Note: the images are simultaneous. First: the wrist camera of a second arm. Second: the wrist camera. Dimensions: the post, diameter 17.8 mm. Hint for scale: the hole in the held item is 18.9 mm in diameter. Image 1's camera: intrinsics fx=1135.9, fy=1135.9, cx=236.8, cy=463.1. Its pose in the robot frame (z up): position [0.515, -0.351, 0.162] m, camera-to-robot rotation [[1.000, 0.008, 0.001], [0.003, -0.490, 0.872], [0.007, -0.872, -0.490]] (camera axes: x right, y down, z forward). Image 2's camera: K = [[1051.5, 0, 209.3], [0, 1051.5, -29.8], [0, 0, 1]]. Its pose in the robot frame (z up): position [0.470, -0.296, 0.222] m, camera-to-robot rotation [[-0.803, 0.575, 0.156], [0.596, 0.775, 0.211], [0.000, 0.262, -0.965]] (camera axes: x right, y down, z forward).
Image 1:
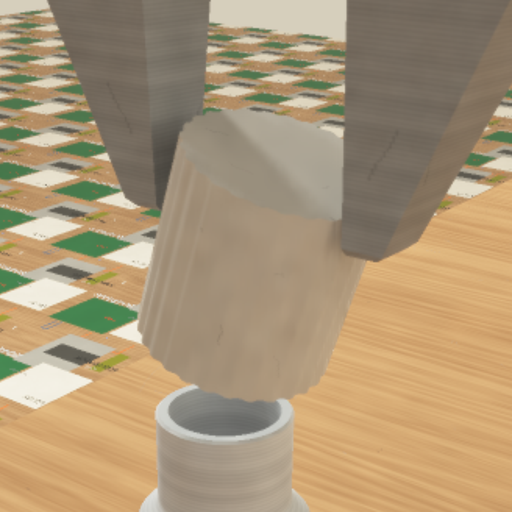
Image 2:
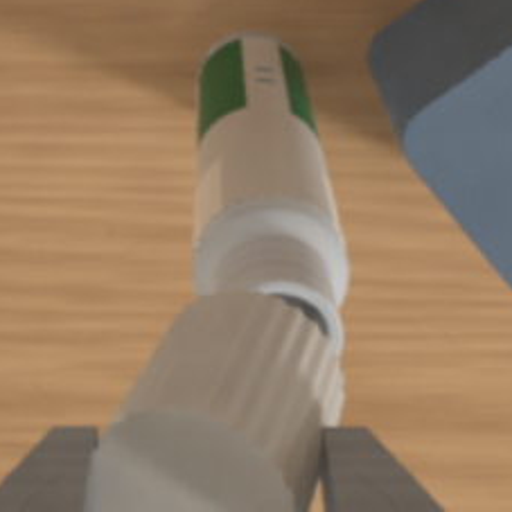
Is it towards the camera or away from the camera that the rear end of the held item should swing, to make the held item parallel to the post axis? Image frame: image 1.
Away
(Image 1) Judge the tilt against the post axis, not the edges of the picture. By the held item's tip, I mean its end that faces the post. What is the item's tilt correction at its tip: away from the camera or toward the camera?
The tip needs 11.8° toward the camera.
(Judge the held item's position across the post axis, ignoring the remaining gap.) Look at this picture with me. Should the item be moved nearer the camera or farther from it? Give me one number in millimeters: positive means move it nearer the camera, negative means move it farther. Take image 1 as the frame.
-5.3 mm
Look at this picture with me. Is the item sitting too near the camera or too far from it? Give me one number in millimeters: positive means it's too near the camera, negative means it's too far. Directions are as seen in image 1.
+5.3 mm
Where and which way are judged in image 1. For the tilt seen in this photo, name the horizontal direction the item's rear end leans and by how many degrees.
Right, 13.6°
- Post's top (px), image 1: (224, 409)
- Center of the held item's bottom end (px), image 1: (233, 339)
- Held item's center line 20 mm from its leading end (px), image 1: (277, 190)
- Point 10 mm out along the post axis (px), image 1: (225, 337)
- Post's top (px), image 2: (277, 340)
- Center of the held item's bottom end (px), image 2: (251, 373)
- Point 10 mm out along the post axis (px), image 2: (282, 388)
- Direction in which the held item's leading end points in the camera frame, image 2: [0.31, -0.23, 0.92]
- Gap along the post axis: 12.0 mm
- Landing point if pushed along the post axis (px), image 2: (248, 317)
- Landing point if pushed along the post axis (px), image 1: (232, 428)
